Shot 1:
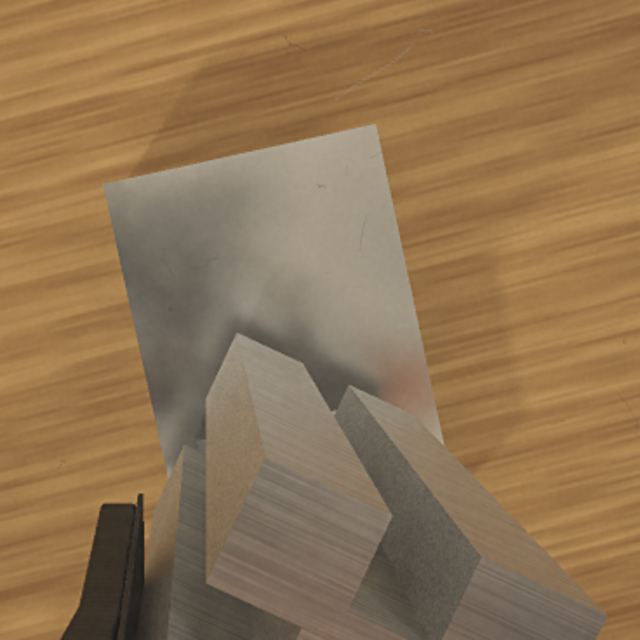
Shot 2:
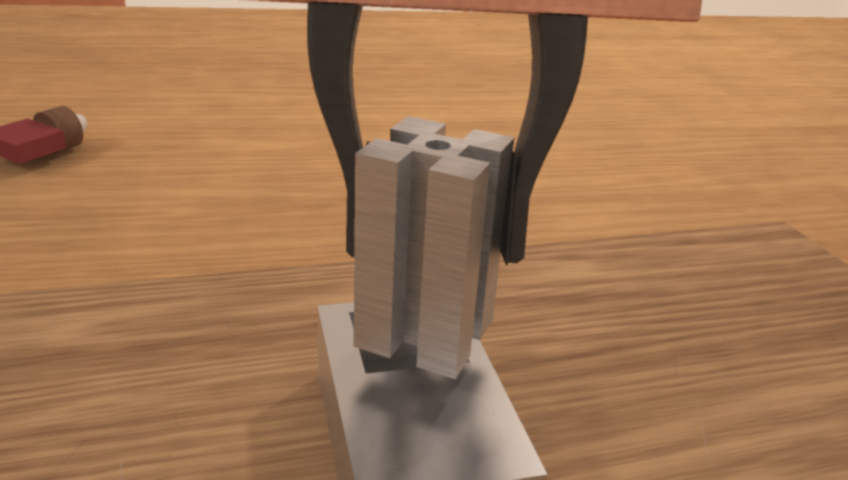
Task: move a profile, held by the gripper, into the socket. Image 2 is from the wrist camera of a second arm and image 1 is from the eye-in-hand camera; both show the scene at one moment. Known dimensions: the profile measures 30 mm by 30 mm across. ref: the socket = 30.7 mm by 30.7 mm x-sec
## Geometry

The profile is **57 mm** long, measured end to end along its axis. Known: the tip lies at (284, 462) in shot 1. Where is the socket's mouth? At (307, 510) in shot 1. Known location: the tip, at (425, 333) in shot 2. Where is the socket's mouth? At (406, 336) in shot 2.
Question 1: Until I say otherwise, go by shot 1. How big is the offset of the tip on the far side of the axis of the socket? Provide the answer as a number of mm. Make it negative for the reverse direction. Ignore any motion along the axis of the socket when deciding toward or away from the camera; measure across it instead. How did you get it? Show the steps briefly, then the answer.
Shot 1: tip at (284, 462), socket at (307, 510)
Shot 2: tip at (425, 333), socket at (406, 336)
Let g be the gap along the axis, d the offset away from shot 1's camera, and s the offset to the right in shot 1
s ≈ -1.3 mm
In shot 1 it looks -7.5 mm out along the axis: 0.39 g + 0.92 d + 0.01 s = -7.5
In shot 2 it looks 1.2 mm out along the axis: 0.81 g + 0.56 d - 0.19 s = 1.2
Solving: g = 9.6 mm, d = -12.2 mm
So: -12.2
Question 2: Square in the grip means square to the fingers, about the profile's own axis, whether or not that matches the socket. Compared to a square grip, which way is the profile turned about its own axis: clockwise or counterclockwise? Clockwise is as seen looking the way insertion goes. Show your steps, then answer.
Across its tip, its midline runs from (195, 421) to (372, 503)
Square in the fingers, that would run from (186, 461) to (381, 463)
So it's rolled about 24° clockwise
So: Clockwise
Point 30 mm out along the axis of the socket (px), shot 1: (336, 606)
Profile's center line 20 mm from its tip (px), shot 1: (299, 515)
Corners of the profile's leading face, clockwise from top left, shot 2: (400, 293), (492, 320), (455, 379), (353, 346)
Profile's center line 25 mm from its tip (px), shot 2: (430, 256)
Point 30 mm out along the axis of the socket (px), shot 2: (411, 250)
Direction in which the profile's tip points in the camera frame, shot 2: [-0.05, 0.87, 0.49]
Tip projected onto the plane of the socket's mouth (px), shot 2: (423, 360)
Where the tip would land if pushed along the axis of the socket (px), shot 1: (278, 442)
